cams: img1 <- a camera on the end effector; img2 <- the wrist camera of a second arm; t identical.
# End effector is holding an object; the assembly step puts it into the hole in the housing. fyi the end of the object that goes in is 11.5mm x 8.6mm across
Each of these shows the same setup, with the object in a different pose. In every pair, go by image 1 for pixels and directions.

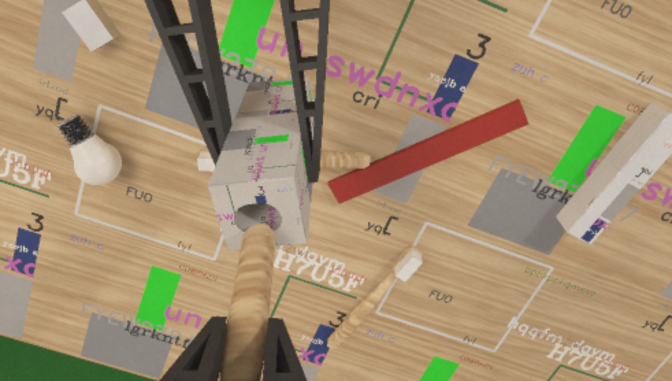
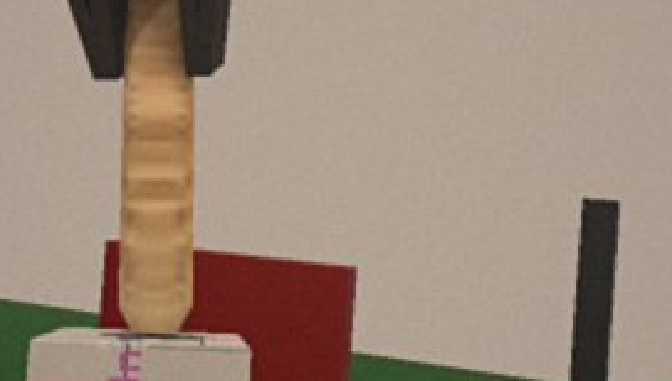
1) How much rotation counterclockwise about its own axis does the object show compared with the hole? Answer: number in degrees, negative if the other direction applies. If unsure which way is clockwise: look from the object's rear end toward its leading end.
0
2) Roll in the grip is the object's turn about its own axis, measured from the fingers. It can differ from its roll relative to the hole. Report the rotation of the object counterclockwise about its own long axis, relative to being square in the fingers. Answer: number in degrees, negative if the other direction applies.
14
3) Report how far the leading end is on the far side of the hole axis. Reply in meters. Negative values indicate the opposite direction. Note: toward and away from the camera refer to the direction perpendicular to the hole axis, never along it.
0.0041
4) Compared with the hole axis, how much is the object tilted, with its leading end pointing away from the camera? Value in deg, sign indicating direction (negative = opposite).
1
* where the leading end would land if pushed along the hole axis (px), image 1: [260, 228]

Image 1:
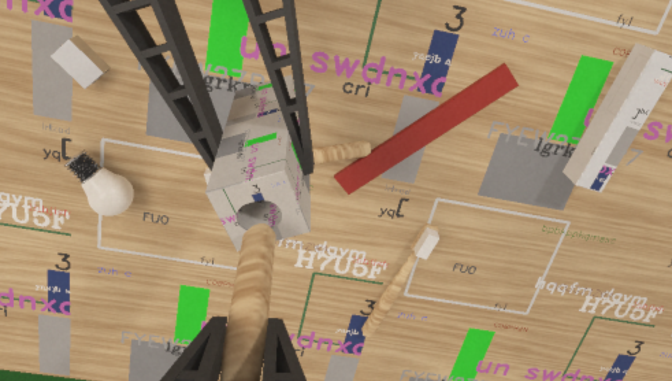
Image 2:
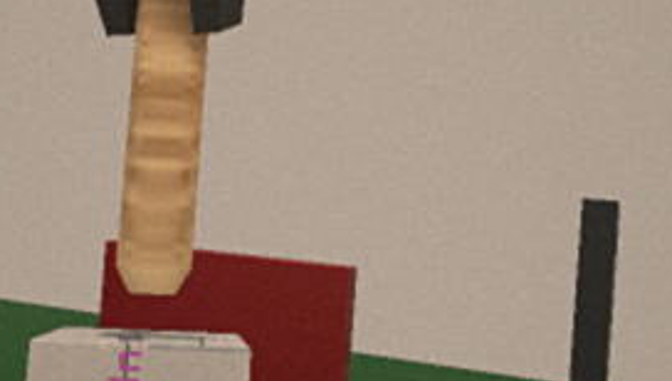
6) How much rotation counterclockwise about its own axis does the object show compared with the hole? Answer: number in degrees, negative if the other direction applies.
0
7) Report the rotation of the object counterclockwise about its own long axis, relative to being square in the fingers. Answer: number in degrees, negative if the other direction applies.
23
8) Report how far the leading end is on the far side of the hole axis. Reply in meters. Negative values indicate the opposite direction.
0.0003
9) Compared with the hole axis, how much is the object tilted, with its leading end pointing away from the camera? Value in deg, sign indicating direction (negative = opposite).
0
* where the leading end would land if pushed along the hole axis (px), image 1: [261, 217]

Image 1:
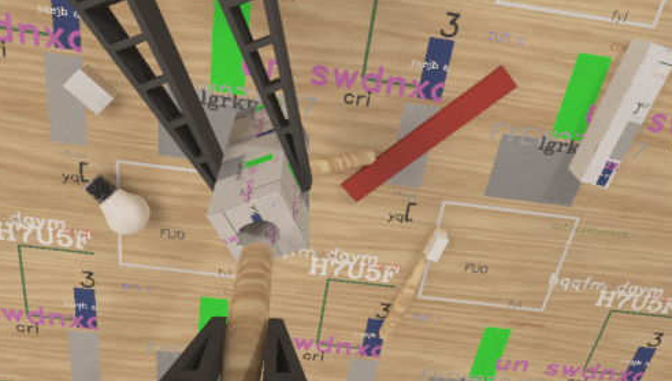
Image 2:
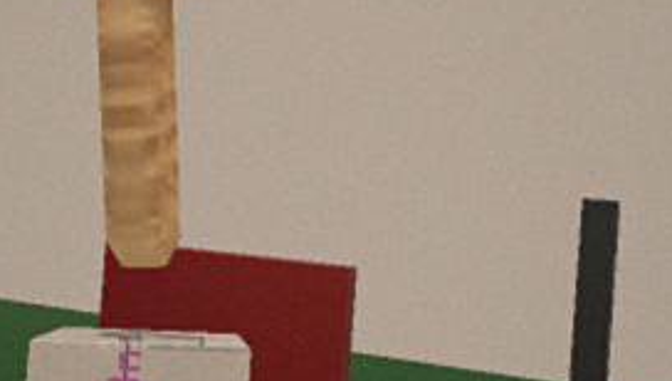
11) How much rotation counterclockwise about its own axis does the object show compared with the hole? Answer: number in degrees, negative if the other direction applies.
-27
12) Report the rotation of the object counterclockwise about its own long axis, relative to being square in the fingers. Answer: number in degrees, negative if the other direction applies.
0
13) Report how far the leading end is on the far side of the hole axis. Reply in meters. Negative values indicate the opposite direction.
-0.0036
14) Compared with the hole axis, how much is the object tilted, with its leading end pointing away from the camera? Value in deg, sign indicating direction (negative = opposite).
11
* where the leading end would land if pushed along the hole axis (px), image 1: [260, 228]

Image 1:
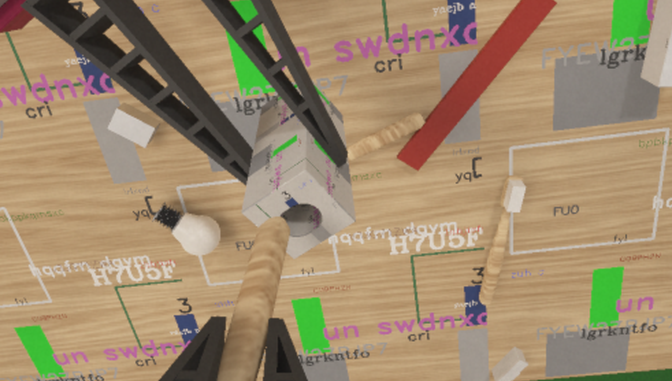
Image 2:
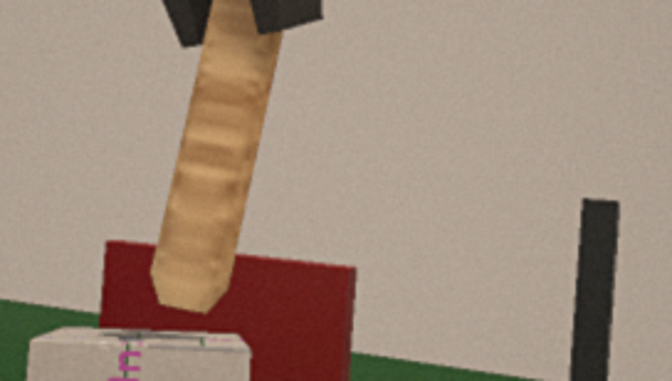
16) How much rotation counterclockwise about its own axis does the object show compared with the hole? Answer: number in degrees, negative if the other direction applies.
-14
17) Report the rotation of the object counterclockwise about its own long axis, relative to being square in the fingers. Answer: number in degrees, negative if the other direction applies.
31
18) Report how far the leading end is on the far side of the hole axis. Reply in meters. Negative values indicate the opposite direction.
-0.0028
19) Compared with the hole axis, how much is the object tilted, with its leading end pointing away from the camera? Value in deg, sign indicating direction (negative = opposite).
-5
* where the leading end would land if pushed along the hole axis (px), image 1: [277, 213]

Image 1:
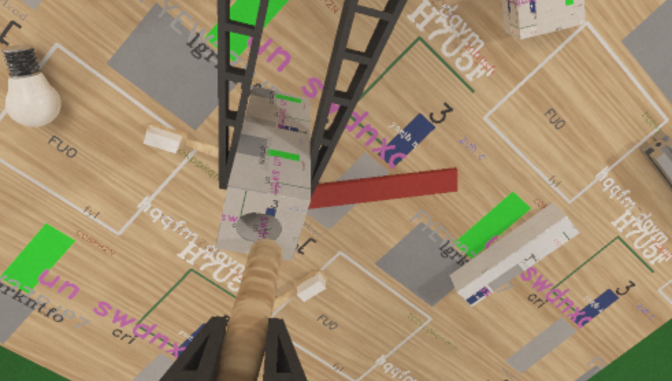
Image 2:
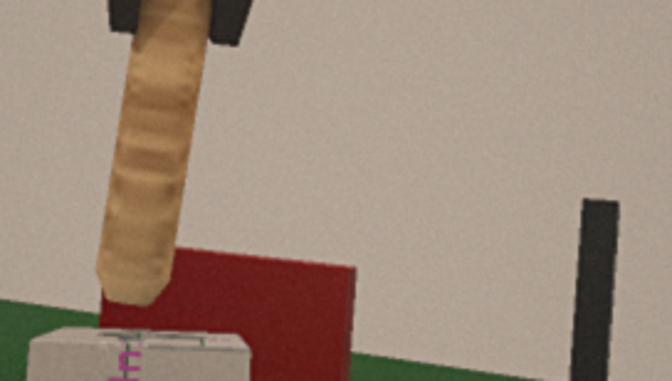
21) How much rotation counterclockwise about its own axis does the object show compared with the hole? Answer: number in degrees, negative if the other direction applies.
-1
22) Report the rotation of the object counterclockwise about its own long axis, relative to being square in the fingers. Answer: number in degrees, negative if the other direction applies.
-10
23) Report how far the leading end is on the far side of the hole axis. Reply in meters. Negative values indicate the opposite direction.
0.0030
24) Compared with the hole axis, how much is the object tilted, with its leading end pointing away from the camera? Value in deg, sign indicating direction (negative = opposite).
9
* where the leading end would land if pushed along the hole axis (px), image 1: [269, 235]
